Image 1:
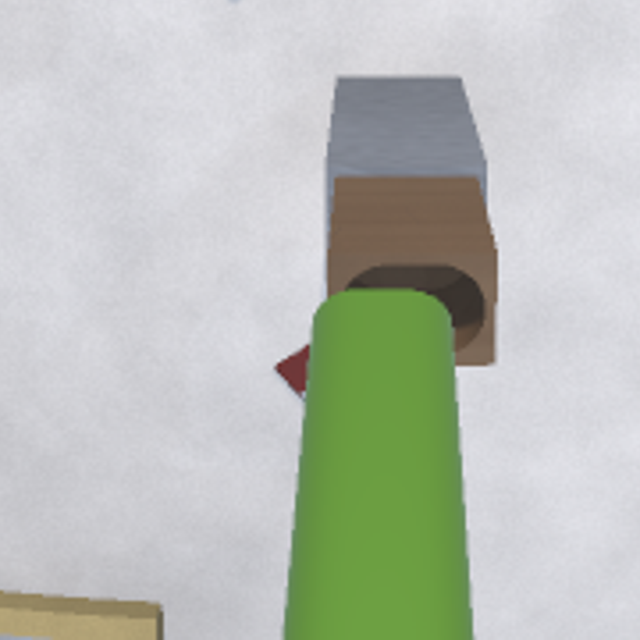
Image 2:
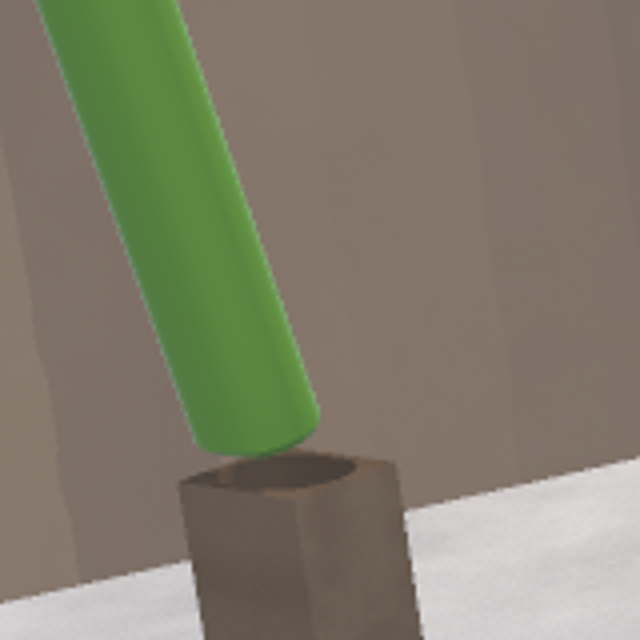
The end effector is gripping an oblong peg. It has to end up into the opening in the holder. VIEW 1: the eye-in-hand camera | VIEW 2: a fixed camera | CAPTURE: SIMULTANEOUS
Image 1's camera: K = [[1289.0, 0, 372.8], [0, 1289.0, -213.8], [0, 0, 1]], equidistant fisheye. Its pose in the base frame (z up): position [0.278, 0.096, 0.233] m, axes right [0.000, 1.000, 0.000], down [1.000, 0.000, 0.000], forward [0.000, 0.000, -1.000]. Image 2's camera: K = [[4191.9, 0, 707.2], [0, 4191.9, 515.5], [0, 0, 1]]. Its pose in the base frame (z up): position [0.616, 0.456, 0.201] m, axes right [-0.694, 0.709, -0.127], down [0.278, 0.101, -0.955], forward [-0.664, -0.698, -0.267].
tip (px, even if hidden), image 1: (382, 323)
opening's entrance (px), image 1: (412, 311)
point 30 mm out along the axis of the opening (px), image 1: (421, 429)
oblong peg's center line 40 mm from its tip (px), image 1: (379, 567)
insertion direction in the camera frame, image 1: [0.00, 0.00, 1.00]
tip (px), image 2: (260, 438)
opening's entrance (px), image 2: (286, 471)
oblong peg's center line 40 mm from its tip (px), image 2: (142, 105)
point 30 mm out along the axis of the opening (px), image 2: (243, 206)
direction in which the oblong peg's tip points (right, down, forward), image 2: [0.27, 0.88, 0.39]
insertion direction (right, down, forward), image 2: [0.13, 0.96, 0.27]
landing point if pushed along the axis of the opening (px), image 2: (265, 468)
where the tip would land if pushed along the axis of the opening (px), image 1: (381, 311)

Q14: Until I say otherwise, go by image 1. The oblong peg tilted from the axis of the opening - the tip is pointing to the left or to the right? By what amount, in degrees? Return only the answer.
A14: right, 1 degree

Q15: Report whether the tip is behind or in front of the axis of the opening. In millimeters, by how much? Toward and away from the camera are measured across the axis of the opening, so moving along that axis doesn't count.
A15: in front, 0.2 mm

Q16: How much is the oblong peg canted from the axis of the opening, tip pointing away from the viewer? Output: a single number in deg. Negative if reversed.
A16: -12

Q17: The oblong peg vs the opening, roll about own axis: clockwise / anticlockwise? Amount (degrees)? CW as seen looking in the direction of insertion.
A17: 0 degrees

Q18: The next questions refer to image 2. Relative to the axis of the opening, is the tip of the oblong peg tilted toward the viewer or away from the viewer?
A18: away
